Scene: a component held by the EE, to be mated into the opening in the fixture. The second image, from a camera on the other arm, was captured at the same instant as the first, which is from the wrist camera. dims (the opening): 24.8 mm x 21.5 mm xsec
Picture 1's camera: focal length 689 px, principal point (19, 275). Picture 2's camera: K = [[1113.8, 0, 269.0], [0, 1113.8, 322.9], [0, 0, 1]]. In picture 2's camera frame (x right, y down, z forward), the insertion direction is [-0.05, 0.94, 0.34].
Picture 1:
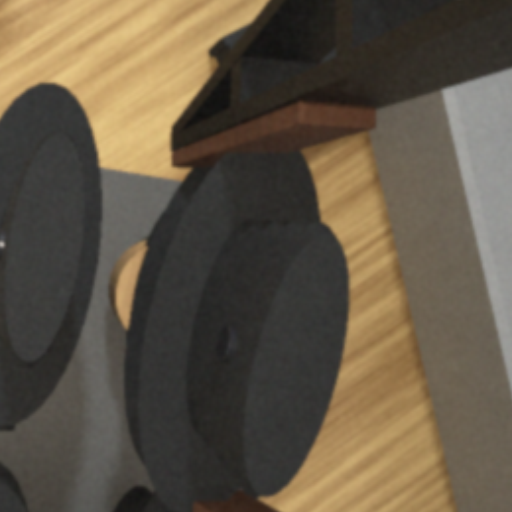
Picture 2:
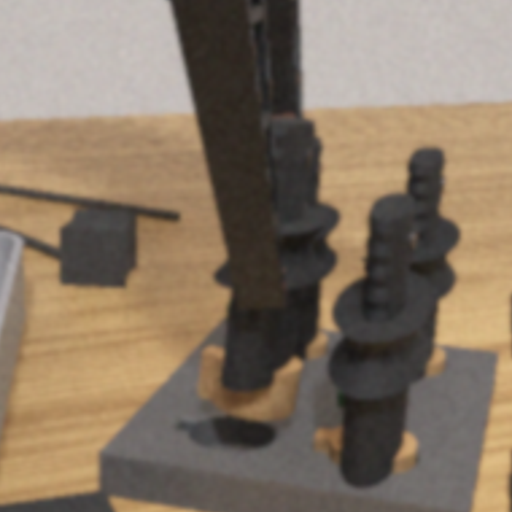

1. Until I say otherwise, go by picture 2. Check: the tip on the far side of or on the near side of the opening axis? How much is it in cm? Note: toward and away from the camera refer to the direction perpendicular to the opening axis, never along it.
Far side, 0.03 cm
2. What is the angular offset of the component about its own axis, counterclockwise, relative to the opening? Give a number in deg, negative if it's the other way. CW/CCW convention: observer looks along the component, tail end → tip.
-3
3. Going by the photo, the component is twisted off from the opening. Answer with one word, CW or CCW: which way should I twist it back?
CCW
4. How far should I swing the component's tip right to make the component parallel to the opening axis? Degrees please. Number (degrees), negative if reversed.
5
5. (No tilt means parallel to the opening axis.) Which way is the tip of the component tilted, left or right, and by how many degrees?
Left, 5 degrees
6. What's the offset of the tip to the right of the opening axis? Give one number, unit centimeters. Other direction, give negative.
0.48
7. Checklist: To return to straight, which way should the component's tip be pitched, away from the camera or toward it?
The tip should be pitched 5° away from the camera.
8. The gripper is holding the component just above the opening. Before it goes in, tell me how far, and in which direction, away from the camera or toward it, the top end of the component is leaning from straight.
5 degrees, away from the camera
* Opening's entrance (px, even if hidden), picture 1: (171, 284)
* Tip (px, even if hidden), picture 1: (158, 288)
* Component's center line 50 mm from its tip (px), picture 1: (237, 334)
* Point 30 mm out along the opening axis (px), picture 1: (224, 286)
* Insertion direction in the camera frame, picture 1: [-0.08, 0.00, 1.00]
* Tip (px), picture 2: (253, 405)
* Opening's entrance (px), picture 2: (232, 430)
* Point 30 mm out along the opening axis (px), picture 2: (236, 315)
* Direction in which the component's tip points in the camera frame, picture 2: [-0.13, 0.96, 0.24]
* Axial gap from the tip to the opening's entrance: 0.68 cm
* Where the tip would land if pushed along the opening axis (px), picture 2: (252, 431)
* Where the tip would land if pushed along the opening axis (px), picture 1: (149, 288)
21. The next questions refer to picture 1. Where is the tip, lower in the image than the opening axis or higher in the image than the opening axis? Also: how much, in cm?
Lower, 0.10 cm
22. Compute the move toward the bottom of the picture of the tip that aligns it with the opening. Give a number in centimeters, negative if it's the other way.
-0.10
